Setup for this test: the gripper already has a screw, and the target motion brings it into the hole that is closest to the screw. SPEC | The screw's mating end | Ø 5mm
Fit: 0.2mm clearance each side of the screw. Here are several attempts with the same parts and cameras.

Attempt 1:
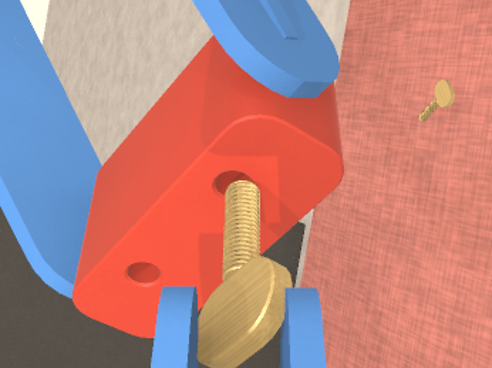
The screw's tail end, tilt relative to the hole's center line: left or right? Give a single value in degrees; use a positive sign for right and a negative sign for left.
0
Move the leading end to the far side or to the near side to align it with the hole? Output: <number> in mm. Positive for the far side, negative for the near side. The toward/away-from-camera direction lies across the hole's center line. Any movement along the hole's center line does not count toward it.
+0.3
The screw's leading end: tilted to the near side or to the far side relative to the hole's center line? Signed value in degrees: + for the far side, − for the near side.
0
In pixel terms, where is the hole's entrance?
(233, 185)

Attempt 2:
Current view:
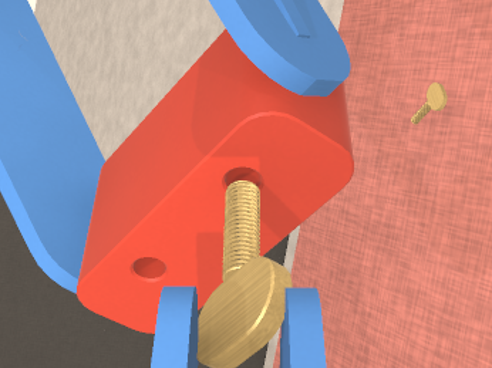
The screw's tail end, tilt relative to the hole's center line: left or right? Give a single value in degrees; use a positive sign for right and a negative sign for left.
0
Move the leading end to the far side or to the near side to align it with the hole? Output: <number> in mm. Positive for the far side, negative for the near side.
0.0
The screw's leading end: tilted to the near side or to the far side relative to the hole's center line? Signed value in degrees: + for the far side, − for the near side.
0
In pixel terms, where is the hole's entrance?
(242, 182)

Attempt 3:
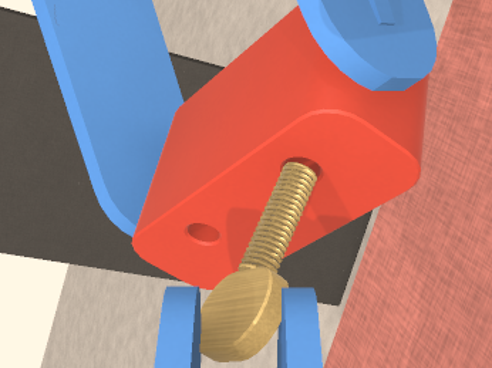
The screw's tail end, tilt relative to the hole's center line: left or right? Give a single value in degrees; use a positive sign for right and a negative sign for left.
-11
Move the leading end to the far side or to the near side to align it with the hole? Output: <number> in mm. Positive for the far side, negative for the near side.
+1.2
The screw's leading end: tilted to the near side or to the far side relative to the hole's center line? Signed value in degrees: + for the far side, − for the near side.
-11
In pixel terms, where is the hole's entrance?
(301, 171)
